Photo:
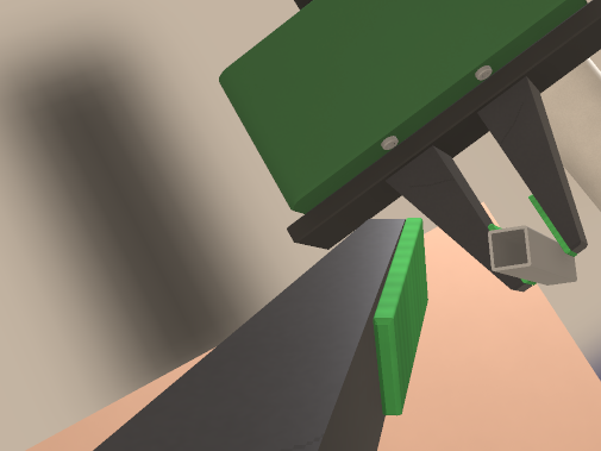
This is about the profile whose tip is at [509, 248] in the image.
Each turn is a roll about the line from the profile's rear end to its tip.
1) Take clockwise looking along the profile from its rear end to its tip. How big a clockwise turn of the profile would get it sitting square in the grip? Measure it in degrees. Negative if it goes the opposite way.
27
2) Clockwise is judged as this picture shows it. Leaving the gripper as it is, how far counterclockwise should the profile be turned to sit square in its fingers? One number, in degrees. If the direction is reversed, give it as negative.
27
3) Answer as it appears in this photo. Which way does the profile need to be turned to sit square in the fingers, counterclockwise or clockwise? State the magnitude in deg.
counterclockwise, 27°
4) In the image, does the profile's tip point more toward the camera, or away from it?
toward
